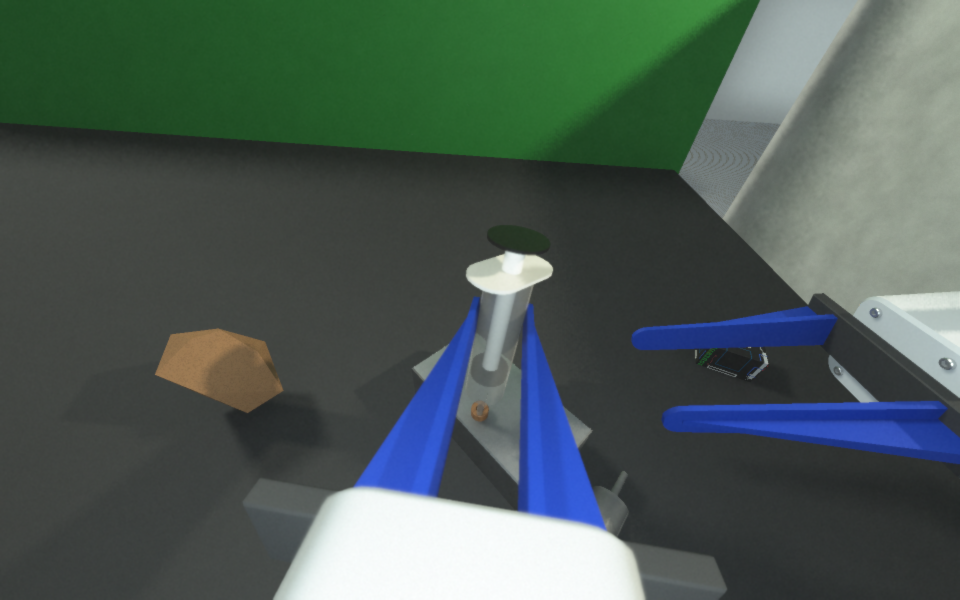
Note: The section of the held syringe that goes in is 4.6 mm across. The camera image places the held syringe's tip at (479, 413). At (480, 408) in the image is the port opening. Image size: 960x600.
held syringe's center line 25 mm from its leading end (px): (485, 384)
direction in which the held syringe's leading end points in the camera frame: [-0.14, 0.82, 0.55]
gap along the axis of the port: 0.4 mm
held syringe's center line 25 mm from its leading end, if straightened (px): (481, 390)
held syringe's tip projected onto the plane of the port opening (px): (479, 413)
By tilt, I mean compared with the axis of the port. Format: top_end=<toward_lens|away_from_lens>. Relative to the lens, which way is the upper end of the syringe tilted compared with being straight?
top_end=away_from_lens
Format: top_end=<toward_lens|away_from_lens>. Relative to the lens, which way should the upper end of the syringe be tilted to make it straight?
top_end=toward_lens
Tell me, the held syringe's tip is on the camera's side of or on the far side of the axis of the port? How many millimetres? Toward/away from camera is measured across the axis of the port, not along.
3.4 mm to the camera's side
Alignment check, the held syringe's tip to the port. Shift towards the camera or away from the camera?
away
